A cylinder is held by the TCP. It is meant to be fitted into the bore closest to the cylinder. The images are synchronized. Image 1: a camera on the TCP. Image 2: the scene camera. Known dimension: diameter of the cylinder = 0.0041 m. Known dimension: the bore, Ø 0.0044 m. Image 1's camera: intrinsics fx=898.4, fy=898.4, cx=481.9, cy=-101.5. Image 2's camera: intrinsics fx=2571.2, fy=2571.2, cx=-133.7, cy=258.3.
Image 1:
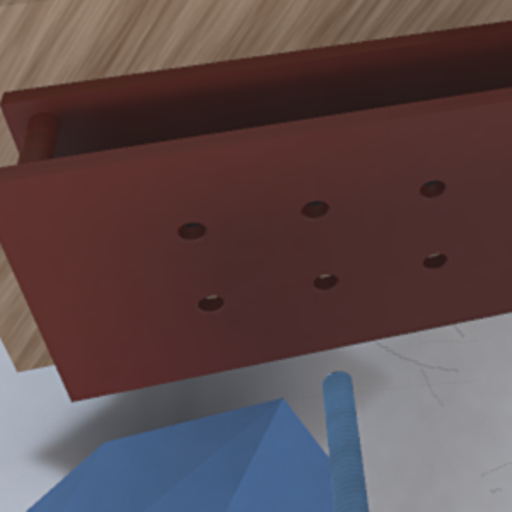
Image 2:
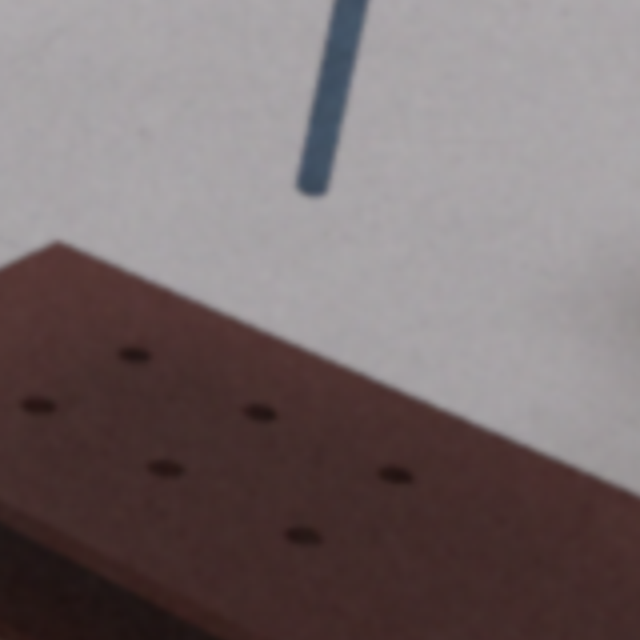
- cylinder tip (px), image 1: (336, 377)
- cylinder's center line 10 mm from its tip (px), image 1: (344, 449)
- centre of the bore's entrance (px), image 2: (260, 411)
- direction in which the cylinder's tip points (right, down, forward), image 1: [-0.24, -0.48, 0.85]
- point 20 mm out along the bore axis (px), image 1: (324, 320)
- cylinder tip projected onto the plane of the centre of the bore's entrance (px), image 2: (277, 409)

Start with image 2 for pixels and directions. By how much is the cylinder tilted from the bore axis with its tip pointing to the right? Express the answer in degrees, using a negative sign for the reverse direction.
-3

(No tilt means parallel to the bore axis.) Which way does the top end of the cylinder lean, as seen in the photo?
Right
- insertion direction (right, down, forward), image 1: [-0.22, -0.53, 0.82]
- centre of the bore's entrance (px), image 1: (315, 211)

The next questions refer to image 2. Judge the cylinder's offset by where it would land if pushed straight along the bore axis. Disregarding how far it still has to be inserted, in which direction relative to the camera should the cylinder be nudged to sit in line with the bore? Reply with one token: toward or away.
toward
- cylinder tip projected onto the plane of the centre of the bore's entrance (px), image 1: (321, 201)
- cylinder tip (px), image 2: (310, 193)
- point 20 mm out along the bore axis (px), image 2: (281, 270)
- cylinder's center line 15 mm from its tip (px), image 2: (334, 78)

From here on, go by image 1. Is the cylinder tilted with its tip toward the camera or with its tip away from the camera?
It's tilted 3° with its tip away from the camera.

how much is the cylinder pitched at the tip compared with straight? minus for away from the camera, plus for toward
-3°
